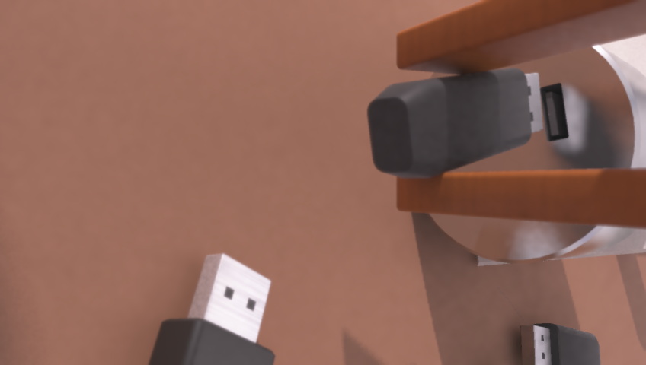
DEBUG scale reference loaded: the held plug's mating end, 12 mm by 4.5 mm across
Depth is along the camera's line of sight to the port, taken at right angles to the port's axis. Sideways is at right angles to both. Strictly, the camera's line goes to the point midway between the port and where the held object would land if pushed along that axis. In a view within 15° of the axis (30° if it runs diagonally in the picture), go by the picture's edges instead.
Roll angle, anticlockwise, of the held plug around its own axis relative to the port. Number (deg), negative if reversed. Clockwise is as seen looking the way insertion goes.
-8
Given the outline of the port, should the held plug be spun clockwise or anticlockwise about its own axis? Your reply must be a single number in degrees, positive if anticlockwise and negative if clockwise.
8
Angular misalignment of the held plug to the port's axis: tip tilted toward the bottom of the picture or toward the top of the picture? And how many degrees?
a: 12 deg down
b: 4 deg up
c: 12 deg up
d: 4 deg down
c
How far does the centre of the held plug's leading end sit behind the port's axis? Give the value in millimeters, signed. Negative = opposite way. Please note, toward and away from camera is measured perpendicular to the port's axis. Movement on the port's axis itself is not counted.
2.7
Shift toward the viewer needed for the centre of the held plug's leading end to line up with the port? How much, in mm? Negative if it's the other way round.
2.7
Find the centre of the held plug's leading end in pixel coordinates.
(530, 102)
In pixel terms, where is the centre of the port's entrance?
(554, 112)
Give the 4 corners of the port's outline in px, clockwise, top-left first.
(539, 87), (561, 82), (569, 137), (547, 142)
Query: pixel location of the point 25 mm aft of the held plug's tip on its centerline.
(475, 115)
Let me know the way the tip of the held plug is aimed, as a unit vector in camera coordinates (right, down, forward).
[0.64, -0.19, 0.75]
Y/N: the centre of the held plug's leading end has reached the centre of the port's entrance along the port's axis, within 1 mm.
No
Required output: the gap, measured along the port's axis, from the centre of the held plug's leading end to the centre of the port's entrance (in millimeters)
7.4
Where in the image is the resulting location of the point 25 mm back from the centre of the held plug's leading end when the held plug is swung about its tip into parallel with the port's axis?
(477, 84)
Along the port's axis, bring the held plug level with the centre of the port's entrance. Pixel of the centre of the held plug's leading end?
(544, 106)
